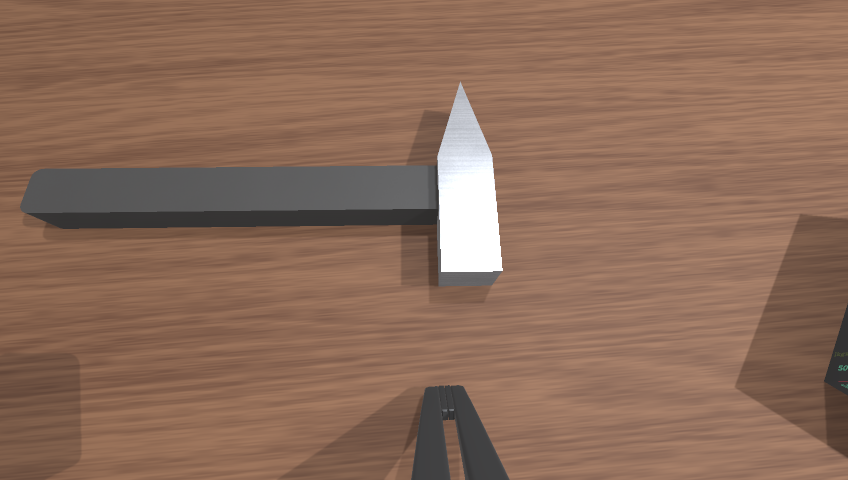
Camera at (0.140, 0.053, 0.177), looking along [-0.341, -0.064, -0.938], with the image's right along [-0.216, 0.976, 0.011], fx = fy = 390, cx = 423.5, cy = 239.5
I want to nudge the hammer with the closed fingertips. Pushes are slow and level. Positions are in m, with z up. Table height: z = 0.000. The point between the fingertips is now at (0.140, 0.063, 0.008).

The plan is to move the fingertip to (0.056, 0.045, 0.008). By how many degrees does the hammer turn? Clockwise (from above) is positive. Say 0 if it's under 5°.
0

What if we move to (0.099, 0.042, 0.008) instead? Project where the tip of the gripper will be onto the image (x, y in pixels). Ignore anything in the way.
(414, 282)
